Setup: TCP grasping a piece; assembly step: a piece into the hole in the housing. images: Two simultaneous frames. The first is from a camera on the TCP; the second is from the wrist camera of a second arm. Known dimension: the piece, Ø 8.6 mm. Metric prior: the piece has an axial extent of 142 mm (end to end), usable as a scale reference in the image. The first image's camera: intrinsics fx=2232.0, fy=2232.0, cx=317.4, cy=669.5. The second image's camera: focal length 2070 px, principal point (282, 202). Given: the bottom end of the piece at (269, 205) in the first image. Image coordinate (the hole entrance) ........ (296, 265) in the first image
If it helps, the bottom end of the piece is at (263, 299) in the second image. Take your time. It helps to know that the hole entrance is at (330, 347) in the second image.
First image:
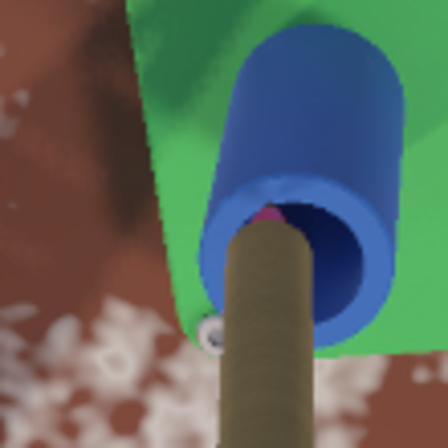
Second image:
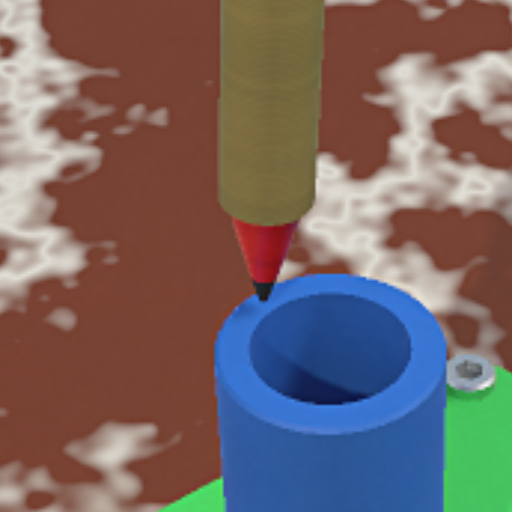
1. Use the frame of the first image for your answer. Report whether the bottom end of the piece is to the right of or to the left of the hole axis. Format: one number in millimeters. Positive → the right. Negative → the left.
-3.8

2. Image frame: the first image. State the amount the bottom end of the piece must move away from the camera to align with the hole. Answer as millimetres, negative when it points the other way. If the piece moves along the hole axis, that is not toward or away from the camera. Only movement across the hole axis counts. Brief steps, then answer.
The first image: leading end at (269, 205), hole at (296, 265)
The second image: leading end at (263, 299), hole at (330, 347)
Let g be the gap along the axis, d the offset away from the first image's camera, and s the offset to the right in the first image
s ≈ -3.8 mm
In the first image it looks -5.8 mm out along the axis: 0.46 g + 0.89 d + 0.01 s = -5.8
In the second image it looks 4.6 mm out along the axis: 0.73 g - 0.64 d + 0.24 s = 4.6
Solving: g = 1.3 mm, d = -7.1 mm
=> 7.1

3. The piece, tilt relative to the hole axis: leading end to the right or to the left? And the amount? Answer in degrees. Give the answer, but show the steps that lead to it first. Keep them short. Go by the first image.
Leading end at (269, 205)
30 mm back along its center line: (267, 349)
If it were straight, that would be at (245, 347)
The difference has a component of 22.1 px to the right
At about 10.69 px/mm, that's 22.1 / 10.69 = 2.1 mm
Its back end leans asin(2.1 / 30) = 4° that way, so its leading end points to the left
=> Left, 4 degrees
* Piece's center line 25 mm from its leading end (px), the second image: (270, 73)
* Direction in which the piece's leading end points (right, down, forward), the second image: [-0.03, 0.79, 0.61]
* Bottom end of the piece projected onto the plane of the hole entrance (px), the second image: (263, 309)
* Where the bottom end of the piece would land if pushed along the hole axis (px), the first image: (270, 199)

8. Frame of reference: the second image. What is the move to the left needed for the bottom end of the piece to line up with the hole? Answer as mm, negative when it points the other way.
-5.9
